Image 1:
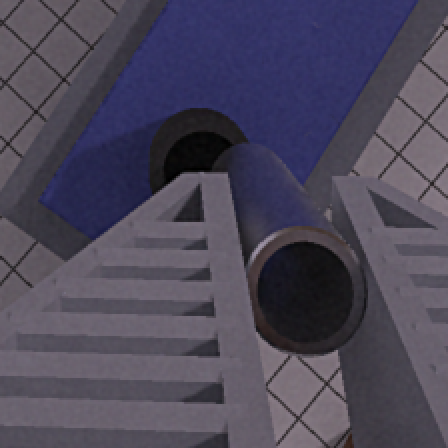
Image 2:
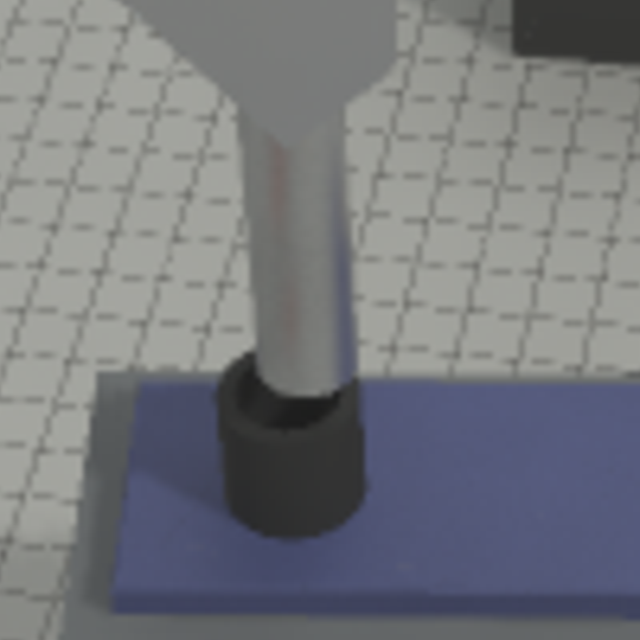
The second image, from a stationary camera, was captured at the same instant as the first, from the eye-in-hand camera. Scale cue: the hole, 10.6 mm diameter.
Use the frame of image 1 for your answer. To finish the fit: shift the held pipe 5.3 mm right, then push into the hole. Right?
Not yet. That move goes the wrong way. Move the held pipe 5.3 mm left. Then push it straight in.
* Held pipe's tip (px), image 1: [249, 184]
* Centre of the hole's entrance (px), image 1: [203, 173]
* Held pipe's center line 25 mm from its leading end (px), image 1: [266, 217]
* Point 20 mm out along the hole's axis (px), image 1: [210, 195]
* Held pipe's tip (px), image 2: [308, 360]
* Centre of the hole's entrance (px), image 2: [288, 392]
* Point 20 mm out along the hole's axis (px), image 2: [276, 243]
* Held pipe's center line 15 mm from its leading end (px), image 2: [299, 246]
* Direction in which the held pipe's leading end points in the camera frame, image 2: [0.03, 0.75, 0.66]
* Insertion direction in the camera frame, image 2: [0.03, 0.75, 0.66]
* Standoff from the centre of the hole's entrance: 8.8 mm
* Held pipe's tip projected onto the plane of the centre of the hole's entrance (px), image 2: [312, 424]
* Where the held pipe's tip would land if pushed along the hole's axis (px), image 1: [244, 175]
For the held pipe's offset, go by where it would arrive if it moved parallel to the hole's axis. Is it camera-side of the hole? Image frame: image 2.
Yes.
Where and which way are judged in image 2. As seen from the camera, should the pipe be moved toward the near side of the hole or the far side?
far
